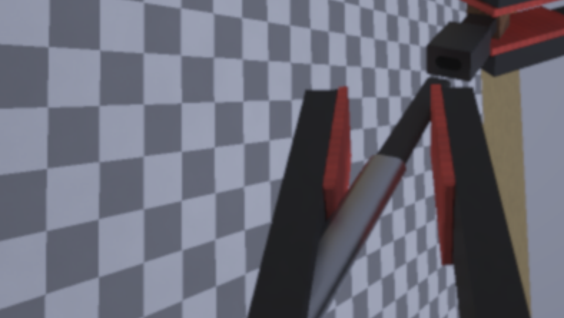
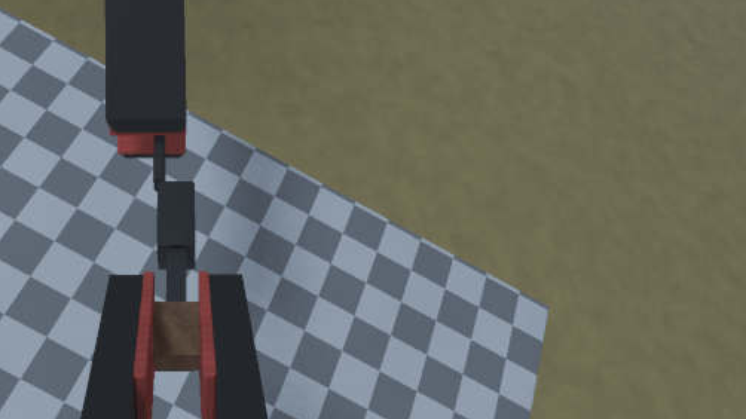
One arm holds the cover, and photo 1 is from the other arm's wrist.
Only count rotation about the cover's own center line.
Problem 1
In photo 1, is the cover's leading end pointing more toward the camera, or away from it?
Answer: toward
